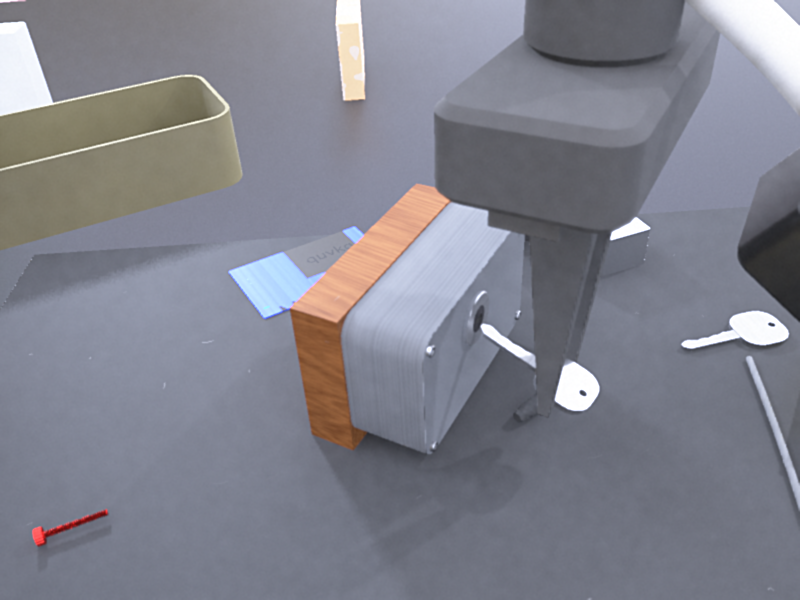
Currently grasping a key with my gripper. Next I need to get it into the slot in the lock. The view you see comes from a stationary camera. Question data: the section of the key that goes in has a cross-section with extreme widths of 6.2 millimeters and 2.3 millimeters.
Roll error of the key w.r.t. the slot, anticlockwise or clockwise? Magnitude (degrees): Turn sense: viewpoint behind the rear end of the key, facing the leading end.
Can't tell exactly from this view: somewhere between 18.0° clockwise and 14.0° anticlockwise. I'd look again from closer, or from another side.

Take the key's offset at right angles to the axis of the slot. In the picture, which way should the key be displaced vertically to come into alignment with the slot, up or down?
Up

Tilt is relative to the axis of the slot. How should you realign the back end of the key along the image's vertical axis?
Tilt it up

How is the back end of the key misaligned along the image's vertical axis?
Tilted down

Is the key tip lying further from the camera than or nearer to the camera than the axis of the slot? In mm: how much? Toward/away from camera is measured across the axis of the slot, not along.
0.9 mm further

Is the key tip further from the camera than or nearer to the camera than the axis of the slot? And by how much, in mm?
0.9 mm further

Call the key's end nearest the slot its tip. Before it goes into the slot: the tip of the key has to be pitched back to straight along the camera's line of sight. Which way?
Away from the lens

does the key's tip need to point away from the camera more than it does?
yes
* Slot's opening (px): (478, 318)
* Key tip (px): (481, 326)
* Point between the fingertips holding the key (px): (557, 389)
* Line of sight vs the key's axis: 80.1°
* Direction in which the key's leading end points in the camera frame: [-0.79, -0.55, 0.28]
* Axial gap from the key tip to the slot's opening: 1.7 mm
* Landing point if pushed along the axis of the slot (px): (477, 325)
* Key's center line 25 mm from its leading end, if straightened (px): (537, 342)
